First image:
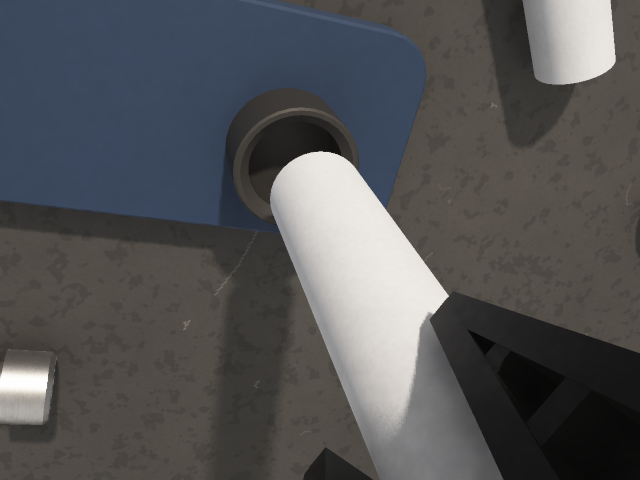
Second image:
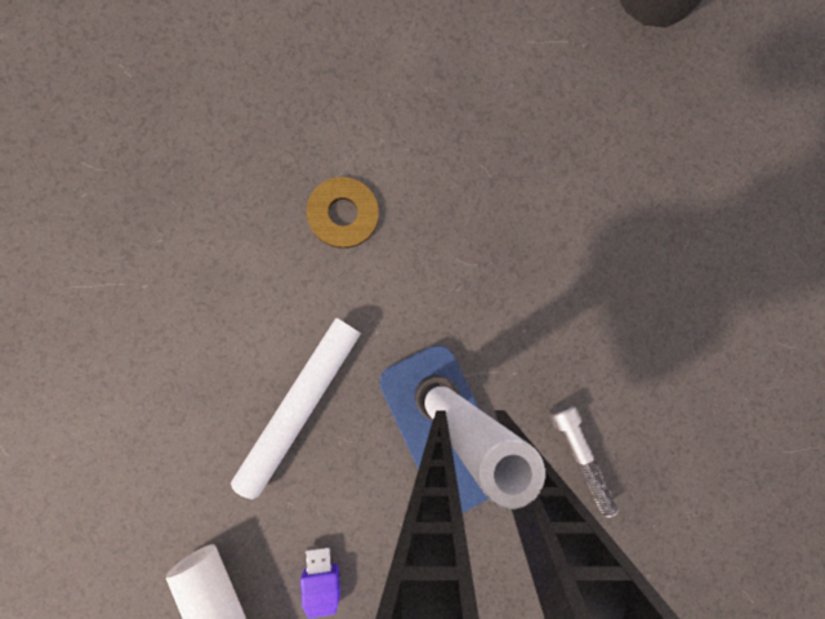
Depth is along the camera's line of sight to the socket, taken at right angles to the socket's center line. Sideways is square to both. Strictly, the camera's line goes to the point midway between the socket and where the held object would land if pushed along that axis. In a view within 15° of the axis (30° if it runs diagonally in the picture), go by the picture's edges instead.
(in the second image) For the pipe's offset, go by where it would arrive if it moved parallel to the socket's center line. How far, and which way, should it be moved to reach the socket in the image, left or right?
0.8 mm right
